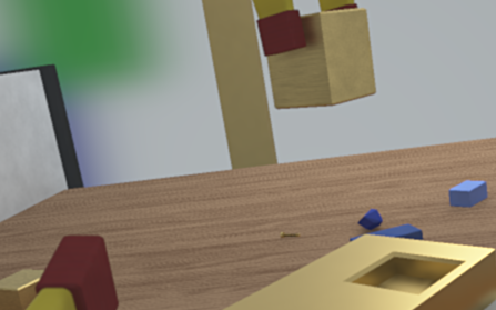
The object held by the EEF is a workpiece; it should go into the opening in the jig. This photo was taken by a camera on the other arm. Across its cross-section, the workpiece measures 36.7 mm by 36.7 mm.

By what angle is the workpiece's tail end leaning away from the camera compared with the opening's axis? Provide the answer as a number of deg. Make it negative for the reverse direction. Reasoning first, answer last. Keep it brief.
If it were straight, the workpiece would be seen about 84° from end-on
It's seen about 85° from end-on
Its tail end leans 85 - 84 = 1° further from the camera, so its leading end points nearer to the camera
Final answer: 1
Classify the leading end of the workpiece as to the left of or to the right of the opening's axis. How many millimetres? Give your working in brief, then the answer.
Leading end at (326, 101), opening at (404, 271)
Gap along the axis ≈ 85.6 mm
Pushed straight in, it lands at (348, 262)
Its miss has a component of 54.6 px to the left
Scale that way ≈ 1.95 px/mm
Offset = 54.6 / 1.95 = 28.0 mm
Final answer: left, 28.0 mm
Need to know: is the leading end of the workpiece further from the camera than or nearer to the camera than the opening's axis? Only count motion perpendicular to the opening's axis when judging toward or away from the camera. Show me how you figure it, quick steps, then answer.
Leading end at (326, 101), opening at (404, 271)
Gap along the axis ≈ 85.6 mm
Pushed straight in, it lands at (348, 262)
Its miss has a component of 15.8 px further from the camera
Scale that way ≈ 0.69 px/mm
Offset = 15.8 / 0.69 = 22.9 mm
Final answer: further
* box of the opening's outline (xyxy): [348, 252, 461, 292]
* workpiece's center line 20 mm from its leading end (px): (320, 61)
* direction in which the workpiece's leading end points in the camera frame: [0.14, 0.96, 0.23]
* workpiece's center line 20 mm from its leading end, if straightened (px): (320, 61)
